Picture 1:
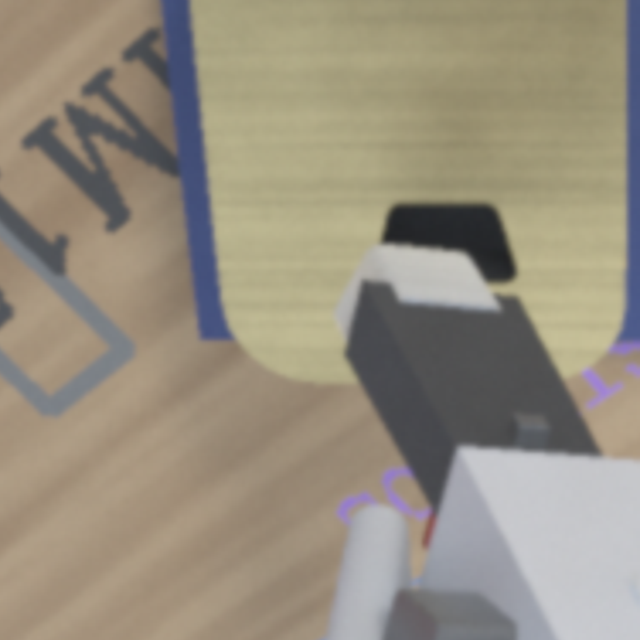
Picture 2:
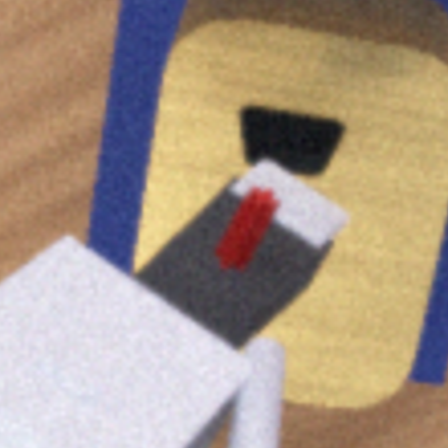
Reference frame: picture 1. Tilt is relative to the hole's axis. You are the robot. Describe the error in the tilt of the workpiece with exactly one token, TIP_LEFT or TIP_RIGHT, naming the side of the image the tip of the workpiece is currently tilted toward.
TIP_LEFT
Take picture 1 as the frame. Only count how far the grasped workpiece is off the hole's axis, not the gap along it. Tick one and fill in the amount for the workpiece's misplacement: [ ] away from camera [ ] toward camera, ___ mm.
Toward camera, 1.9 mm
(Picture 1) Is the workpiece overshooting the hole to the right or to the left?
left
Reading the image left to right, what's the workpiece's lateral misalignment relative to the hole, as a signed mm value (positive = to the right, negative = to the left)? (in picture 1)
-2.1 mm
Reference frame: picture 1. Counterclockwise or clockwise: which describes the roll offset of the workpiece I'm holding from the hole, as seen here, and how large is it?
Clockwise, 17°.
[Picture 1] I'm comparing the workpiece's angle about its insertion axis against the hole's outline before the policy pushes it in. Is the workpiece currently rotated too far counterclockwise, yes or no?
No.
